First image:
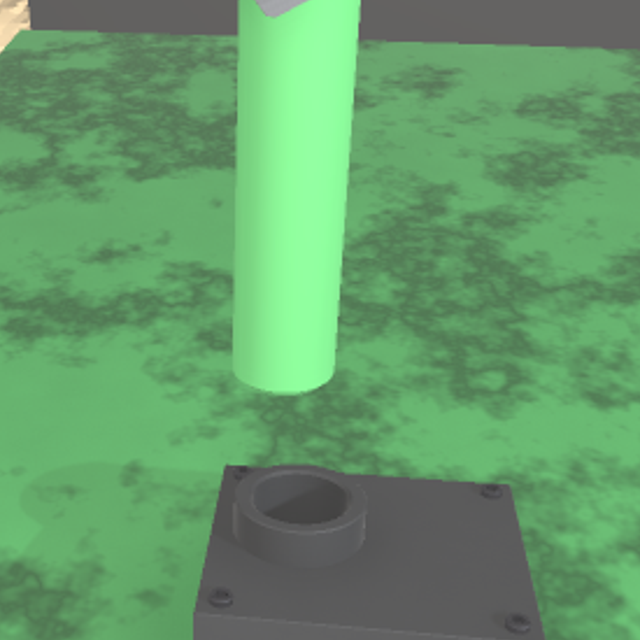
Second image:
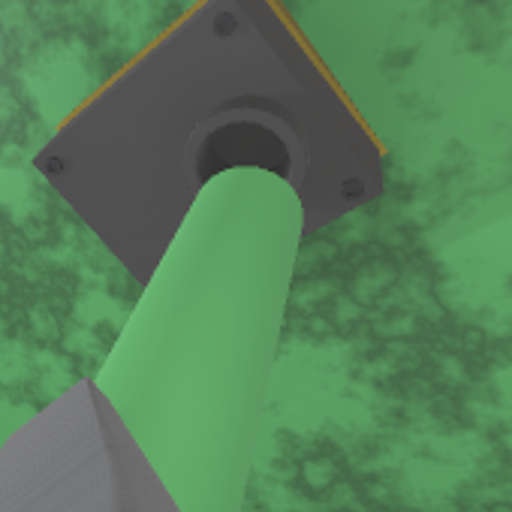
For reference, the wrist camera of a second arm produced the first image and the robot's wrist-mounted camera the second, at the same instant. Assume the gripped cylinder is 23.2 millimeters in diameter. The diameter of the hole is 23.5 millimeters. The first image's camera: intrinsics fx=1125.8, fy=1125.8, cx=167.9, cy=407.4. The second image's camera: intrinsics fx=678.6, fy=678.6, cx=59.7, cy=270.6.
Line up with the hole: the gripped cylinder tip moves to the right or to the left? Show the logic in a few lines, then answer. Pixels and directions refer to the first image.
Tip at (282, 374), hole at (300, 495)
Gap along the axis ≈ 31.7 mm
Pushed straight in, it lands at (277, 492)
Its miss has a component of 23.4 px to the left
Scale that way ≈ 4.16 px/mm
Offset = 23.4 / 4.16 = 5.6 mm
Answer: Right
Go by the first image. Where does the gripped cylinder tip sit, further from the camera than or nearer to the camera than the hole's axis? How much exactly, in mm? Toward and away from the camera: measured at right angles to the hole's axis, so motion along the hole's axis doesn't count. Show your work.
The first image: tip at (282, 374), hole at (300, 495)
The second image: tip at (248, 213), hole at (242, 167)
Let g be the gap along the axis, d the offset away from the first image's camera, and s the offset to the right in the first image
s ≈ -5.6 mm
In the first image it looks 27.4 mm out along the axis: 0.85 g + 0.52 d + 0.01 s = 27.4
In the second image it looks 4.0 mm across the axis (right is positive): 0.8 d - 0.6 s = 4.0
Solving: g = 31.8 mm, d = 0.8 mm
Answer: 0.8 mm further
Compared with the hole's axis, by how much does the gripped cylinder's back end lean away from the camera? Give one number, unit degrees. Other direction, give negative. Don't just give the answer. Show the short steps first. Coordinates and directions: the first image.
Tip at (282, 374)
50 mm back along its center line: (292, 163)
If it were straight, that would be at (292, 159)
The difference has a component of 3.9 px nearer to the camera
At about 1.26 px/mm, that's 3.9 / 1.26 = 3.1 mm
Its back end leans asin(3.1 / 50) = 4° that way, so its tip points further from the camera
Answer: -4
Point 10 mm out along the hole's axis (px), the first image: (302, 459)
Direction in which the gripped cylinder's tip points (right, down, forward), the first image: [0.01, 0.86, 0.51]
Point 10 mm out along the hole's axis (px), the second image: (237, 183)
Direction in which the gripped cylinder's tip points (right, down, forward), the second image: [0.38, -0.48, 0.80]
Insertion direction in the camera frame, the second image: [0.33, -0.52, 0.79]
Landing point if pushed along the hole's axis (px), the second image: (262, 157)
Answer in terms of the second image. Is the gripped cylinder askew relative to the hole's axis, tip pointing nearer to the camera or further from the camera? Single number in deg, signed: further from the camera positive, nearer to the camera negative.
2
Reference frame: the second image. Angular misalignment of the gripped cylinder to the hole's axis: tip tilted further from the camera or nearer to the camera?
Further
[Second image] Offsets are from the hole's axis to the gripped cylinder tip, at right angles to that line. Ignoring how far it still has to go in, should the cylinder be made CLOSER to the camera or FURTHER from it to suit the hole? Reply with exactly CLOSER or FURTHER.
FURTHER
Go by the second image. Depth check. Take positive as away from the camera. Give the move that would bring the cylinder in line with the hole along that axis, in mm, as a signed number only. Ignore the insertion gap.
+3.9
